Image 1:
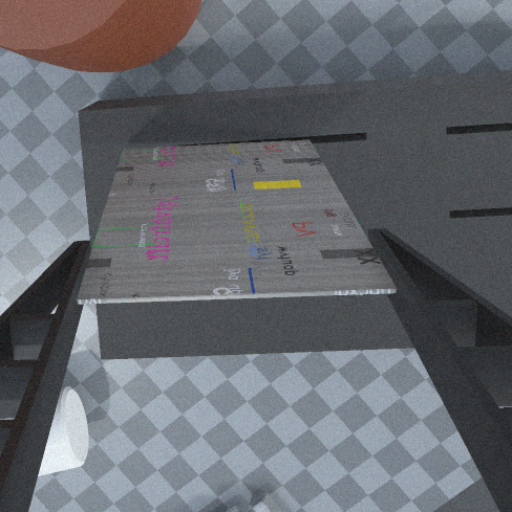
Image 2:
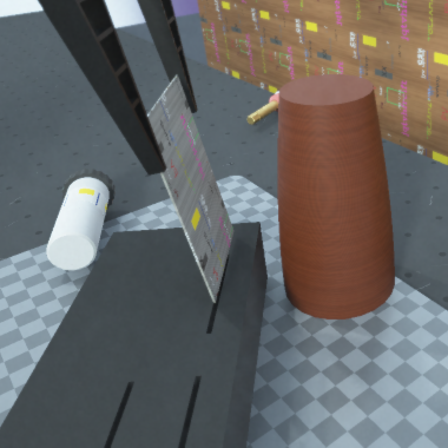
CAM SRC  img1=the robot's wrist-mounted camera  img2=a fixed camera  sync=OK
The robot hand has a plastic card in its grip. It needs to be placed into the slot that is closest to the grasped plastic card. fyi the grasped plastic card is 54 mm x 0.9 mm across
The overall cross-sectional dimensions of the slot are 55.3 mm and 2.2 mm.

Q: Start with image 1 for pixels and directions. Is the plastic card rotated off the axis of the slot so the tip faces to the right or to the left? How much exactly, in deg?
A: 2.1 degrees left

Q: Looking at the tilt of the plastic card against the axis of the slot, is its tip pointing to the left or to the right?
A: left

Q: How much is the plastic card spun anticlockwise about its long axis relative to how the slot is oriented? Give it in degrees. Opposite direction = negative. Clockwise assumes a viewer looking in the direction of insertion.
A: -1.4

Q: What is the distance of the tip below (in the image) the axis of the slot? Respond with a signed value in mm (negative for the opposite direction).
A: 1

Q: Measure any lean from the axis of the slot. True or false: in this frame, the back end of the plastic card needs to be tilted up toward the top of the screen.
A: True

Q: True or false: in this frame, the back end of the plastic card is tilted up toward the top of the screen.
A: False

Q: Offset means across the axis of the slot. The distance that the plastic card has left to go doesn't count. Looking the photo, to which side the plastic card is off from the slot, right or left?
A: Left

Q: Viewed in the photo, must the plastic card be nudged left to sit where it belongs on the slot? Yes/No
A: No
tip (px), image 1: (215, 145)
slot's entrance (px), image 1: (269, 142)
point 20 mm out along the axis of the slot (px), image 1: (276, 154)
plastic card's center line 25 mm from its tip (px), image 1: (219, 174)
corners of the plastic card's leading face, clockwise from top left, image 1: (127, 148), (304, 139), (304, 142), (128, 151)
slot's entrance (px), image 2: (219, 289)
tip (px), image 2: (224, 263)
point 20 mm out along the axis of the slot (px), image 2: (212, 253)
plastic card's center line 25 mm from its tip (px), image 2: (208, 220)
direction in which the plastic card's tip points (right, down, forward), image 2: [0.19, 0.87, 0.47]
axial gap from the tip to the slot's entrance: 3 mm
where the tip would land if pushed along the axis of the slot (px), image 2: (225, 268)
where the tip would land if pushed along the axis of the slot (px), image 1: (215, 144)

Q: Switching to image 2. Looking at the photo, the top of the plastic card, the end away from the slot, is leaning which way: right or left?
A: left

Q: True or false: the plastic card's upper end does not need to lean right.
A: false
